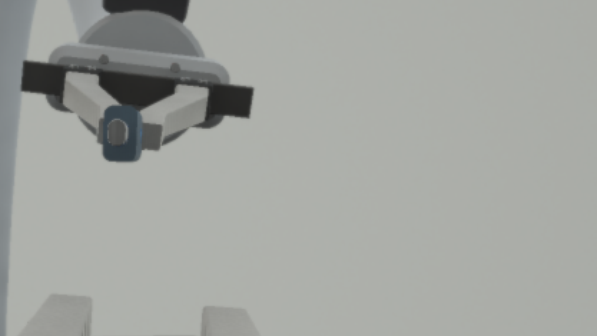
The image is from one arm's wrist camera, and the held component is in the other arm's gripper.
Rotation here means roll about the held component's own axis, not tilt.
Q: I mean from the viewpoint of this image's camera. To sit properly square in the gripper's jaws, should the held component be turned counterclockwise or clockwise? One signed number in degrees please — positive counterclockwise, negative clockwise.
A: -4.7
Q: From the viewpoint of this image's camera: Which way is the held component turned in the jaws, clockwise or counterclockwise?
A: counterclockwise
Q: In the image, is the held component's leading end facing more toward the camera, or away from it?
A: toward
